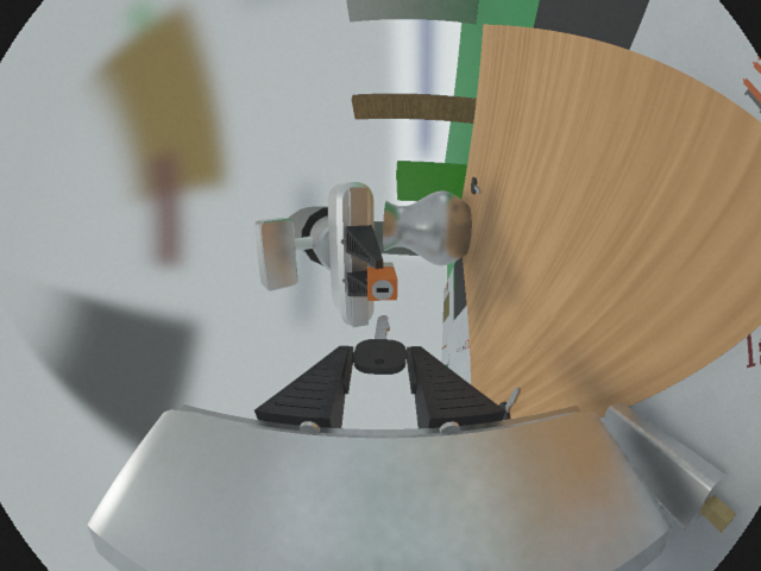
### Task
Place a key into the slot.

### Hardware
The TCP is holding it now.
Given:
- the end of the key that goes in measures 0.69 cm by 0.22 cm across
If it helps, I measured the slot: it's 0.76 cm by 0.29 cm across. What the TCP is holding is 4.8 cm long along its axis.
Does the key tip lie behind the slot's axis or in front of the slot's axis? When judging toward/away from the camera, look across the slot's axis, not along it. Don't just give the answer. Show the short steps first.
Tip at (384, 317), slot at (382, 290)
Gap along the axis ≈ 22.0 mm
Pushed straight in, it lands at (382, 301)
Its miss has a component of 10.8 px away from the viewer
Scale that way ≈ 1.51 px/mm
Offset = 10.8 / 1.51 = 7.2 mm
Answer: Behind

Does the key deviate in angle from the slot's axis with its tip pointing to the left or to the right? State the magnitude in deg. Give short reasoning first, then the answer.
Tip at (384, 317)
30 mm back along its center line: (381, 347)
If it were straight, that would be at (387, 347)
The difference has a component of 6.5 px to the left
At about 2.25 px/mm, that's 6.5 / 2.25 = 2.9 mm
Its back end leans asin(2.9 / 30) = 6° that way, so its tip points to the right
Answer: Right, 6°
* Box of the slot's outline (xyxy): [376, 287, 388, 292]
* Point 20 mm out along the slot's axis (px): (384, 303)
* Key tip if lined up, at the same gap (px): (384, 304)
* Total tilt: 6°
